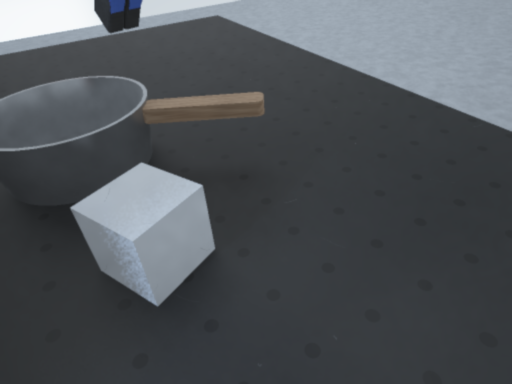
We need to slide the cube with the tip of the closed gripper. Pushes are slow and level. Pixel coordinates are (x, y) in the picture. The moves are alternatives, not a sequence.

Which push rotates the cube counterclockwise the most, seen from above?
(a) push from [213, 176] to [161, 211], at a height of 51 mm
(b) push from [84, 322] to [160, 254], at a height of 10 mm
(b)

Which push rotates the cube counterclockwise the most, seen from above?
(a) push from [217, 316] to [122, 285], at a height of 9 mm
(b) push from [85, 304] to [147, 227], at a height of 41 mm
(b)

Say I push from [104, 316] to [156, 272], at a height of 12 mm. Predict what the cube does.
It slides, and turns counterclockwise by about 20° (seen from above).
